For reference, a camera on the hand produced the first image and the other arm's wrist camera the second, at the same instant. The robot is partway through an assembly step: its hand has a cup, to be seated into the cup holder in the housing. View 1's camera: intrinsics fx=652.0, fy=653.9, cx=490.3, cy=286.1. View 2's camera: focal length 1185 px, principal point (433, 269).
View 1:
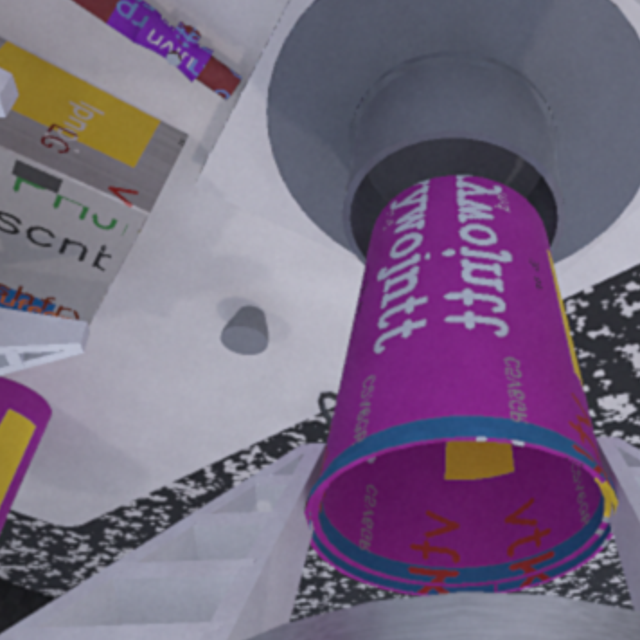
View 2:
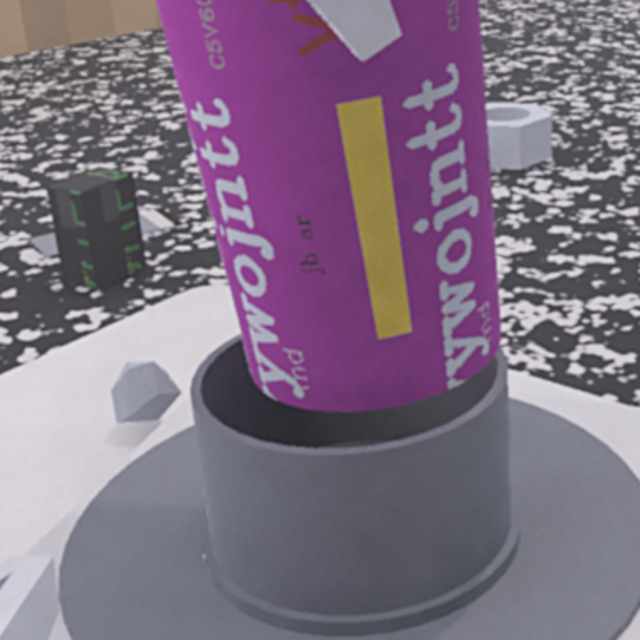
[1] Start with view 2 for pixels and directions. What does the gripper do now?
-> Tilt the cup's back end 4° right, pivoting on its leading end. Move the cup 5.8 mm left. Then slide it straight in.
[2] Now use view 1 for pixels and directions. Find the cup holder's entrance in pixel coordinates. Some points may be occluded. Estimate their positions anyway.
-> (454, 226)
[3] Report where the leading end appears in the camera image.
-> (459, 251)
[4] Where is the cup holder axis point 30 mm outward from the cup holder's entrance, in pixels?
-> (455, 300)
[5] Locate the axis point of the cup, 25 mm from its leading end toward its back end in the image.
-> (460, 308)
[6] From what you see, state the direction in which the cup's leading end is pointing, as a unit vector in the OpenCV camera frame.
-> [-0.04, -0.67, 0.74]
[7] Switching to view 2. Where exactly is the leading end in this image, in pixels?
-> (375, 345)
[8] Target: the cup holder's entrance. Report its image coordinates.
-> (349, 370)
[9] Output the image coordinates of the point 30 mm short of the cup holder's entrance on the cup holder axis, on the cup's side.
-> (338, 236)
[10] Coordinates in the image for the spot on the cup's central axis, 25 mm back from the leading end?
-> (358, 235)
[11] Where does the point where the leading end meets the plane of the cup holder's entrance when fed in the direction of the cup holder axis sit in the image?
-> (377, 362)
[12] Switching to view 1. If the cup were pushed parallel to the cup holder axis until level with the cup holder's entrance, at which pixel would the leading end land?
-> (459, 241)
